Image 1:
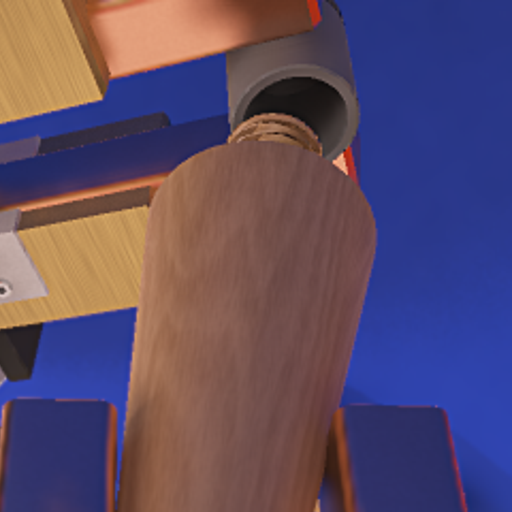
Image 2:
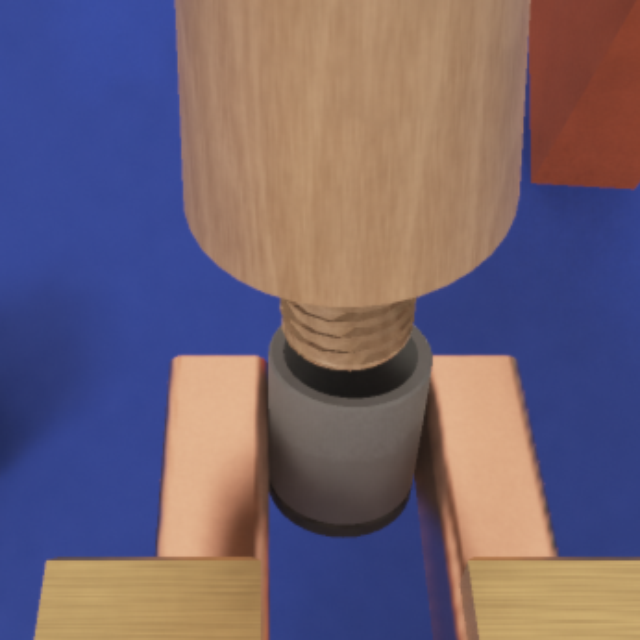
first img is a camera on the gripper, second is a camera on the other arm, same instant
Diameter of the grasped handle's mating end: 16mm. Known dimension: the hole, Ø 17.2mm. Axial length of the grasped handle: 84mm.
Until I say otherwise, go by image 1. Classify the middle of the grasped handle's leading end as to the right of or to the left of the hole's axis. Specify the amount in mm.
left, 3.8 mm

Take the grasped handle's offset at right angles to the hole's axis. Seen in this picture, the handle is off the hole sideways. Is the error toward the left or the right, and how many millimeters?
Toward the left, 3.8 mm
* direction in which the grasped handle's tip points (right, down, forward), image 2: [0.07, 0.57, 0.82]
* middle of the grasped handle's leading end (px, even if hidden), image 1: (274, 154)
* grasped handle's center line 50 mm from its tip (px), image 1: (235, 380)
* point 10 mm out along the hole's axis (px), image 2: (356, 289)

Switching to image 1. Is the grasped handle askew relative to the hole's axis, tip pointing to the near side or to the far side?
far side
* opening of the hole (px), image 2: (350, 351)
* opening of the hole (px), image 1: (294, 124)
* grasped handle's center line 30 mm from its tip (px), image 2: (349, 109)
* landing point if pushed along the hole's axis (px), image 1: (271, 124)
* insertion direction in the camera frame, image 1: [0.02, -0.80, 0.60]
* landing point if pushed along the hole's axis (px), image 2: (343, 371)

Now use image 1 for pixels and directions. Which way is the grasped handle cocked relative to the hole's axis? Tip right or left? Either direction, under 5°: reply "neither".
right

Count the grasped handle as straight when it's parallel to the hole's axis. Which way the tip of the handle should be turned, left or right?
It should be turned to the left.
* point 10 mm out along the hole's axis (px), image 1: (299, 162)
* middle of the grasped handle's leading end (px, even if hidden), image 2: (347, 322)

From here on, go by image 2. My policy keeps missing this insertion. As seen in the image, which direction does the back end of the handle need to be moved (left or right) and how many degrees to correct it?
Right, 3 degrees
